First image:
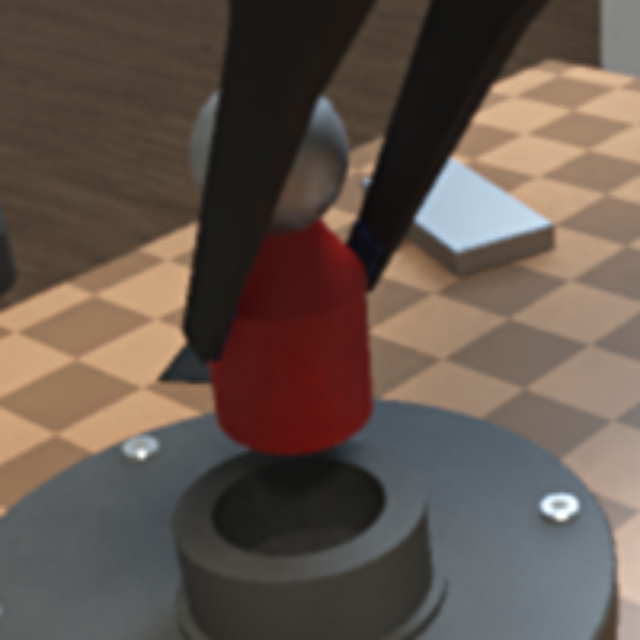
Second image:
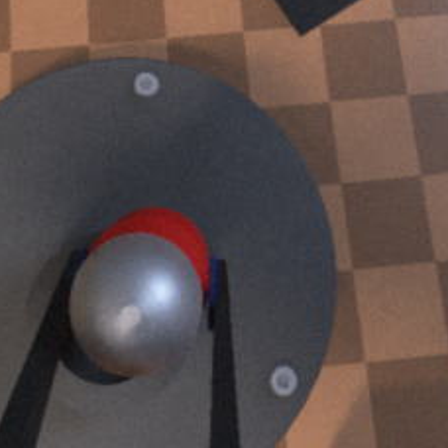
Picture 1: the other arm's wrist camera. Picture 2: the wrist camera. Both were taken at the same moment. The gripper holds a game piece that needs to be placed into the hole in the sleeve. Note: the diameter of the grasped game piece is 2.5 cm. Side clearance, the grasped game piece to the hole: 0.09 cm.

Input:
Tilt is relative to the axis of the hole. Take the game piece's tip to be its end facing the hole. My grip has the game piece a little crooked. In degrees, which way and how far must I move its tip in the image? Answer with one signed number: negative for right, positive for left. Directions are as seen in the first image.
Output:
-2°
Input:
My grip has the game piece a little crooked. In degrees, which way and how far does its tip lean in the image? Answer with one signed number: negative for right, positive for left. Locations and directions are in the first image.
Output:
2°
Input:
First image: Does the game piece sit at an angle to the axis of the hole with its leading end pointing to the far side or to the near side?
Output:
far side
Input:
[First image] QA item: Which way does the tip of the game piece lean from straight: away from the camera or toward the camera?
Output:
The tip leans 4° away from the camera.
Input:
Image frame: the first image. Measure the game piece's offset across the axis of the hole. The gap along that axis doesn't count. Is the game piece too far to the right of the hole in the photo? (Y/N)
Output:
Y
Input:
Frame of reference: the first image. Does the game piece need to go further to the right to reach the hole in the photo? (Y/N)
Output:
N
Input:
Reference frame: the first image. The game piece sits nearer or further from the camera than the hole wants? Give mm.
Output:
Further, 16.1 mm.
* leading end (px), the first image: (295, 410)
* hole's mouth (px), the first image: (299, 505)
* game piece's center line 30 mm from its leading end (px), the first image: (278, 242)
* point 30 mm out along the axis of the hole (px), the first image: (272, 331)
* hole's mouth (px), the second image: (108, 320)
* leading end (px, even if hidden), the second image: (153, 264)
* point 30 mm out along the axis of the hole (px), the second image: (90, 339)
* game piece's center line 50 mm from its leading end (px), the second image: (133, 309)
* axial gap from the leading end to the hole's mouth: 7.4 mm
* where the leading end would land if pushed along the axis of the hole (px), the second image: (155, 262)
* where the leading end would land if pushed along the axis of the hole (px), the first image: (301, 449)
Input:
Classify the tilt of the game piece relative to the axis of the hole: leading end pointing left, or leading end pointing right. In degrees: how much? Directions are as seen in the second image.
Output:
0 degrees
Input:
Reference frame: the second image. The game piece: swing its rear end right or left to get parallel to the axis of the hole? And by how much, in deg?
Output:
0 degrees
